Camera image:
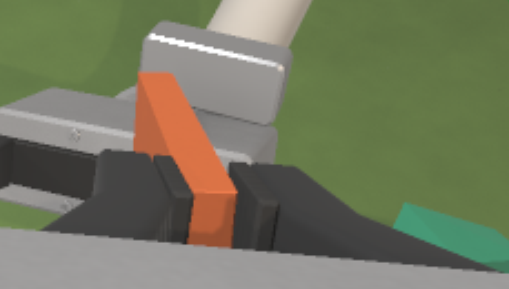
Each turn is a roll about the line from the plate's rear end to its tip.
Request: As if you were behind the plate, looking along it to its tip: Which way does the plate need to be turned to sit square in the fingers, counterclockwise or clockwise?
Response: Clockwise
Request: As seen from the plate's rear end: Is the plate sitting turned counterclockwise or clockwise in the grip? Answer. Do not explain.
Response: Counterclockwise
